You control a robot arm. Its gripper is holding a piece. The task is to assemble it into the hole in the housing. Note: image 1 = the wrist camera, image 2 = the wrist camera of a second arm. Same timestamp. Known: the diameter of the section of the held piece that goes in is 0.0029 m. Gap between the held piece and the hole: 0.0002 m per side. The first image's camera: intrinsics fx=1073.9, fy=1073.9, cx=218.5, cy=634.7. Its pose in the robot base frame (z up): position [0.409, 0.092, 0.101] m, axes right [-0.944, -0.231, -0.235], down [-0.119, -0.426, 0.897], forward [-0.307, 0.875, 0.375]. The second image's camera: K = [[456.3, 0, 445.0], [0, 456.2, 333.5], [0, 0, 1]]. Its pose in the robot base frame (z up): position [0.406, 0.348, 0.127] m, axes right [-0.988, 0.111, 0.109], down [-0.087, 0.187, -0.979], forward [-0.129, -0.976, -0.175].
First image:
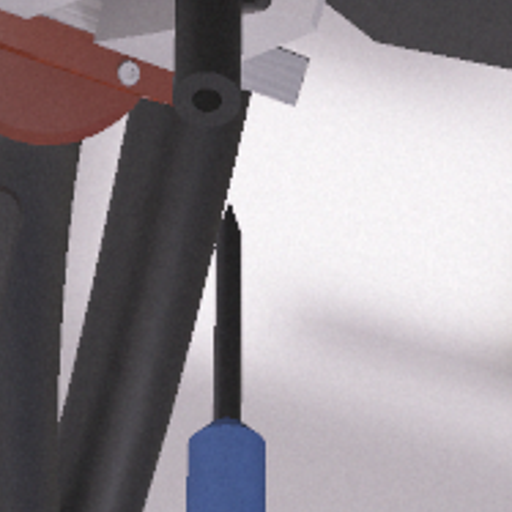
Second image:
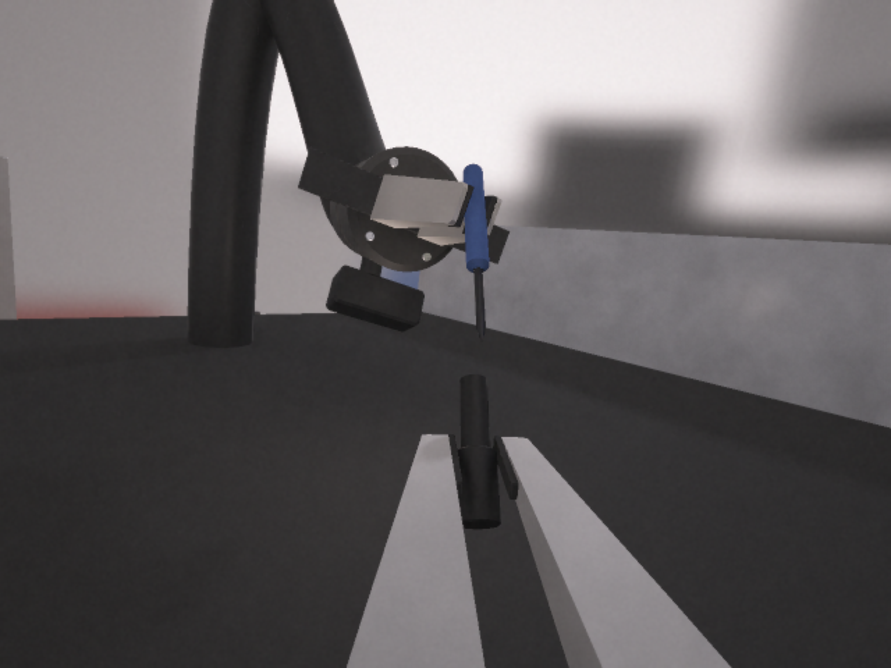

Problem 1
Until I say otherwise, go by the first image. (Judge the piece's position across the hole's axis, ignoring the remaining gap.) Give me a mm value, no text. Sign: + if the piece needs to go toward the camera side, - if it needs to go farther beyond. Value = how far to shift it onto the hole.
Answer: 1
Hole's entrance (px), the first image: [206, 100]
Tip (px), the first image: [229, 204]
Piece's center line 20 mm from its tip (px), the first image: [227, 359]
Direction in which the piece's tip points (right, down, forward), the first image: [0.01, -0.94, 0.34]
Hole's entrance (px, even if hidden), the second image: [473, 380]
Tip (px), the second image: [481, 341]
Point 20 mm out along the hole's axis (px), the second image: [471, 322]
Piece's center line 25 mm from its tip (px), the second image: [478, 277]
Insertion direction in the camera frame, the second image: [0.00, 0.84, -0.54]
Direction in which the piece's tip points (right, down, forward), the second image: [0.00, 0.84, -0.55]
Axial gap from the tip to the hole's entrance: 13 mm
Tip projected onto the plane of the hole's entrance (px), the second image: [483, 381]
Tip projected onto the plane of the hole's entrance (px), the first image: [230, 109]
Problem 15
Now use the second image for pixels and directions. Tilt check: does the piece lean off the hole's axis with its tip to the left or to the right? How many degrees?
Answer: 0 degrees
